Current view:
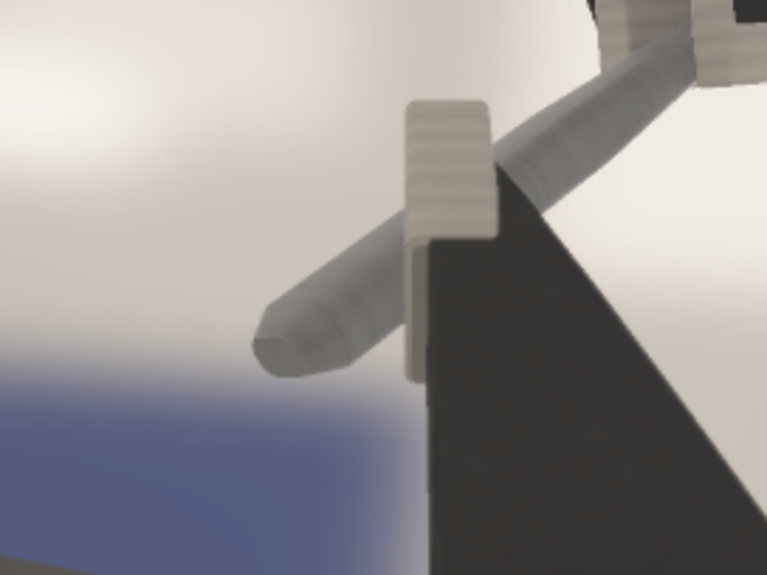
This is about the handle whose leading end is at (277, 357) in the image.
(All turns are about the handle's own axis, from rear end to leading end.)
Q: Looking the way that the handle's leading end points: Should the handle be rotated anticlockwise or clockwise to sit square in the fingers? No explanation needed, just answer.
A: anticlockwise
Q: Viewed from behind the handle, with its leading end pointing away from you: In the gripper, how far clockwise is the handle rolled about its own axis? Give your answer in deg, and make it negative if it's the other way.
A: 4
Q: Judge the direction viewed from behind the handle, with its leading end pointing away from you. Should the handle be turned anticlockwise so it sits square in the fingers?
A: yes
